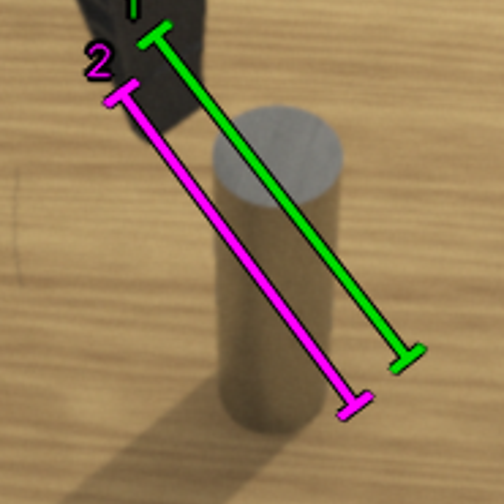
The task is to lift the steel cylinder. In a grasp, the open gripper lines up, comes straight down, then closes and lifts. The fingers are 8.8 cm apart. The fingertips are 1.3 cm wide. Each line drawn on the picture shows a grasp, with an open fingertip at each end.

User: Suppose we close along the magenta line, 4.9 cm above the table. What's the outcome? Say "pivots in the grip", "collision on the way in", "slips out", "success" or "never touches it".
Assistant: success
